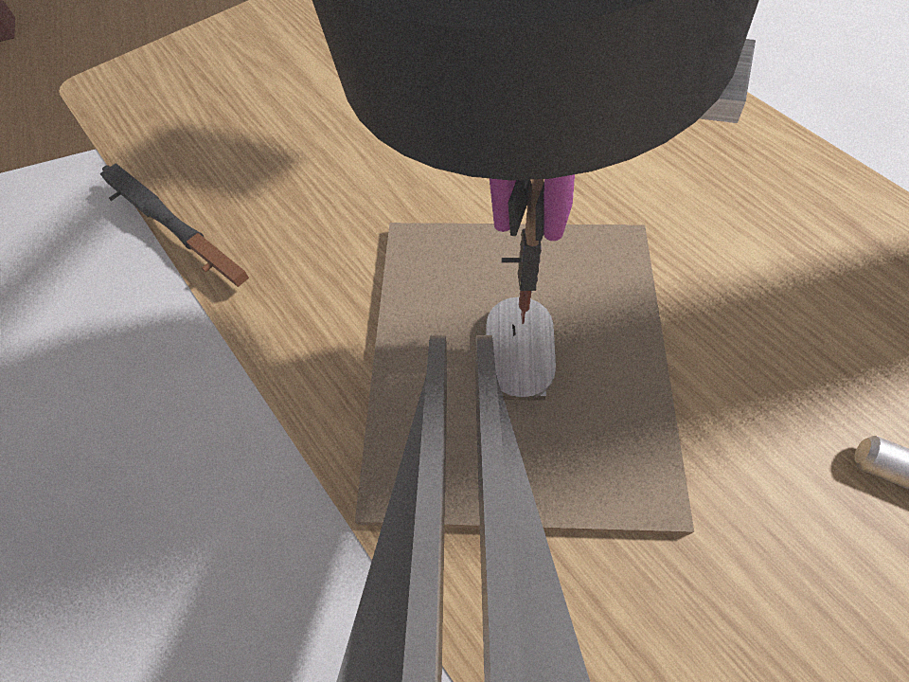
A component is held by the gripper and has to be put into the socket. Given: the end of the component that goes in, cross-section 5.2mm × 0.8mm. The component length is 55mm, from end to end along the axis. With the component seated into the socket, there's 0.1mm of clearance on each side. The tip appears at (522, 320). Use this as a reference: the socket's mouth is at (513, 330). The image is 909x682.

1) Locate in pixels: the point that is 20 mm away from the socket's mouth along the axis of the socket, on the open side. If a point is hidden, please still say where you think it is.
(517, 301)
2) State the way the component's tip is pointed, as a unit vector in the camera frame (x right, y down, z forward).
[0.01, 0.69, 0.72]
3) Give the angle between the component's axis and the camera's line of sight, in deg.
46
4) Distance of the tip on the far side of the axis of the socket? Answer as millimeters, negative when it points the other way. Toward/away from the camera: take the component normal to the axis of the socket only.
-2
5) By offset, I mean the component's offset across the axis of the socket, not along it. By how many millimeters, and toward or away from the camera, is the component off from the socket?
2 mm toward the camera.
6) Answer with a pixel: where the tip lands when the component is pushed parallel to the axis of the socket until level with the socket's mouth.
(520, 335)
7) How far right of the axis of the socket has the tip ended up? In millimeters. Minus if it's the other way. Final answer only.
3
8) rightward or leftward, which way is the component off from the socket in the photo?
rightward
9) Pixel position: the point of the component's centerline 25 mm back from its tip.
(528, 264)
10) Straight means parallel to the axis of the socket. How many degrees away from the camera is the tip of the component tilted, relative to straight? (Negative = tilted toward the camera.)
-15°
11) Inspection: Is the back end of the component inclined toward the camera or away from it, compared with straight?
The back end is inclined 15° away from the camera.
